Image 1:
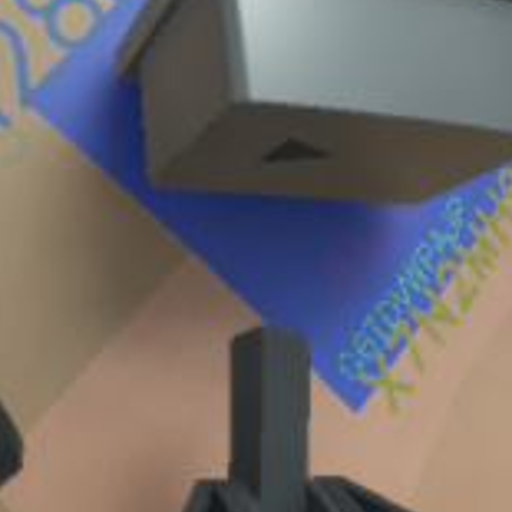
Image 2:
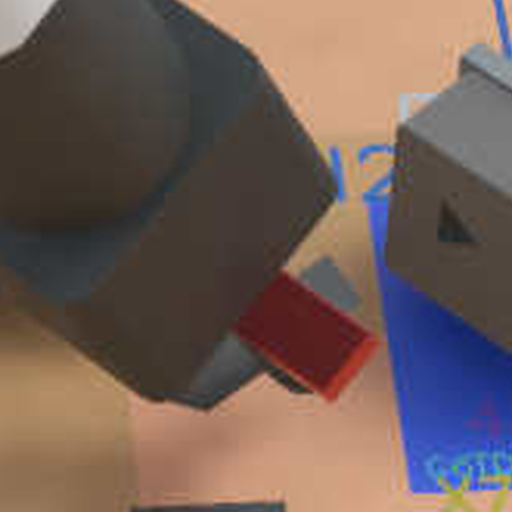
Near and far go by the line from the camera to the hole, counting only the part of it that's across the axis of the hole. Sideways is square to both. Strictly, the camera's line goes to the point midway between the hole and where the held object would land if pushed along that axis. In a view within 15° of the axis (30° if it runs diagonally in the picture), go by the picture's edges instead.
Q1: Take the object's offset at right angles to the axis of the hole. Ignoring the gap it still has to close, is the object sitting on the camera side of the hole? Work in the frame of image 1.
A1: Yes

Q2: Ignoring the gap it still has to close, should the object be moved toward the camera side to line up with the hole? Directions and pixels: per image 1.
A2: No

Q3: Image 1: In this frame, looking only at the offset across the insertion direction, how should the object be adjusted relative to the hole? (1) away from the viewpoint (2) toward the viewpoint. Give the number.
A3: 1

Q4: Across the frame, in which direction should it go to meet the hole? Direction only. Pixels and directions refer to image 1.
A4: right

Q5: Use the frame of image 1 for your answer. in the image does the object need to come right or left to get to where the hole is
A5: right

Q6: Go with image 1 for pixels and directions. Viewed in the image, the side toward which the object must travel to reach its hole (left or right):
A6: Right
